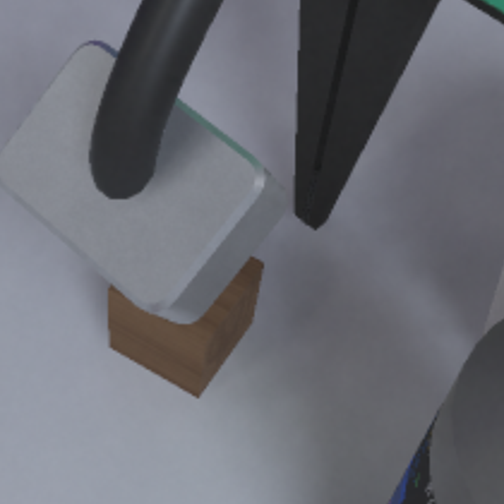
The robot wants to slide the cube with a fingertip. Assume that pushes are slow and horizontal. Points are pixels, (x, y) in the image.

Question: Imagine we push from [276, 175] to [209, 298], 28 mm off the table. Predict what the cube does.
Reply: It slides, and turns clockwise by about 25° (seen from above).
